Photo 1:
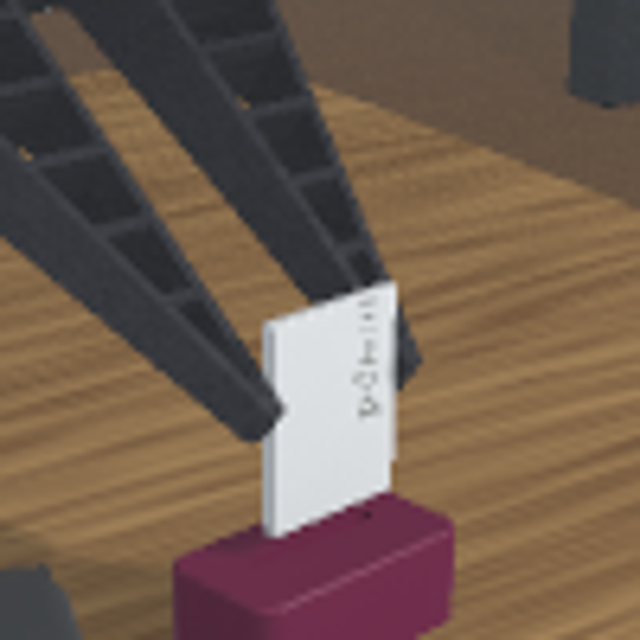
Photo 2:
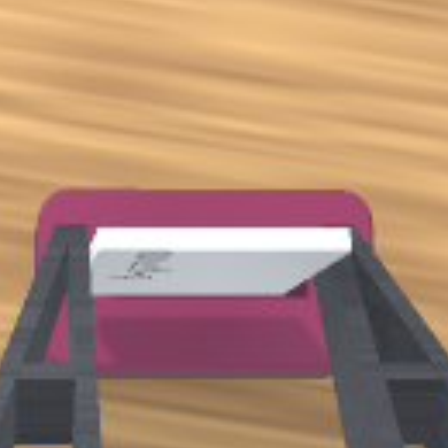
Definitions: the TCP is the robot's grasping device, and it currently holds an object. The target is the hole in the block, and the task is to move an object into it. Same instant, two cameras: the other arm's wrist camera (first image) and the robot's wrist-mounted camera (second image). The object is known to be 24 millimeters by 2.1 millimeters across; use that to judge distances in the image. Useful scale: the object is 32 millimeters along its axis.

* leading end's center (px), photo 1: (329, 510)
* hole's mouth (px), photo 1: (311, 538)
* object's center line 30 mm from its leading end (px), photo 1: (330, 317)
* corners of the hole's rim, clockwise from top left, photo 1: (244, 562), (364, 510), (375, 515), (255, 568)
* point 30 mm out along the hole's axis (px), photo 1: (313, 345)
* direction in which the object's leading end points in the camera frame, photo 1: [-0.01, 0.86, 0.51]
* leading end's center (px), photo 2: (178, 286)
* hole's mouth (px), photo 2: (207, 287)
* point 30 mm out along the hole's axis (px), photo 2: (255, 242)
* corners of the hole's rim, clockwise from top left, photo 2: (105, 277), (308, 277), (309, 297), (105, 297)
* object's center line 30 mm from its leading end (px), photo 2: (221, 243)
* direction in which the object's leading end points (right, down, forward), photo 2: [-0.02, 0.19, 0.98]
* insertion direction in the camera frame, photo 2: [-0.02, 0.20, 0.98]
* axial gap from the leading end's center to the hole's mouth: 3.0 mm
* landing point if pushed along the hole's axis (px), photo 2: (175, 289)
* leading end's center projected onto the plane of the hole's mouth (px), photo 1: (328, 529)
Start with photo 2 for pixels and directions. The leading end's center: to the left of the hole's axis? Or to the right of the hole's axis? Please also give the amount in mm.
left, 3.8 mm
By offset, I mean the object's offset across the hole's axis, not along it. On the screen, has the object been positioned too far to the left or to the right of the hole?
It has been positioned too far to the left.
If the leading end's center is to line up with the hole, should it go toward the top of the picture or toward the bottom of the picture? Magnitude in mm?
up, 0.3 mm
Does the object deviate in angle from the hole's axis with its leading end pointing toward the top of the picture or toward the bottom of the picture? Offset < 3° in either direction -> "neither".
neither
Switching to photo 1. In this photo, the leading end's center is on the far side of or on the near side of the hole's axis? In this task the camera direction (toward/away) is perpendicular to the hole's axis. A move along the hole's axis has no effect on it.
far side
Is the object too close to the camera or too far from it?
Too far
